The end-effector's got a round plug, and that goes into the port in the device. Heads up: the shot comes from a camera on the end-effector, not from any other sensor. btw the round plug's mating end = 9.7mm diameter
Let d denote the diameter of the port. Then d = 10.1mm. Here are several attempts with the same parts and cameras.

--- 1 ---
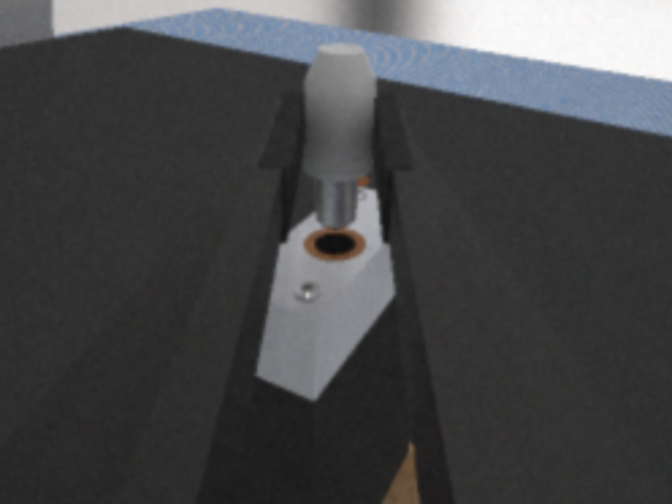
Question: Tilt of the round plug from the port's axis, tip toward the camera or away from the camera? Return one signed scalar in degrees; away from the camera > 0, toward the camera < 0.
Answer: 0
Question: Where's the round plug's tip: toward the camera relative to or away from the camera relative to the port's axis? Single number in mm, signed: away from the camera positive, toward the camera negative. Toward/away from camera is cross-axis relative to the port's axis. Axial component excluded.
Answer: 0
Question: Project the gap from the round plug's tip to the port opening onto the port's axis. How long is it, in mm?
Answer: 6 mm

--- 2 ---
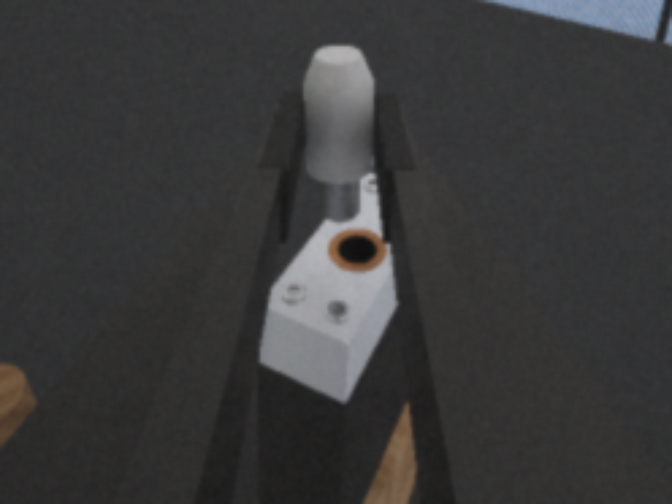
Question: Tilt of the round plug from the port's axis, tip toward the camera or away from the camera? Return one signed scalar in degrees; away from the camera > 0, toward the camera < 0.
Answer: -3
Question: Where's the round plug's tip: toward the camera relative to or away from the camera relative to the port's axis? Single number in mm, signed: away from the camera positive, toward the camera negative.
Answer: -1
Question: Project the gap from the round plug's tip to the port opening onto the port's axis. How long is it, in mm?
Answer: 12 mm
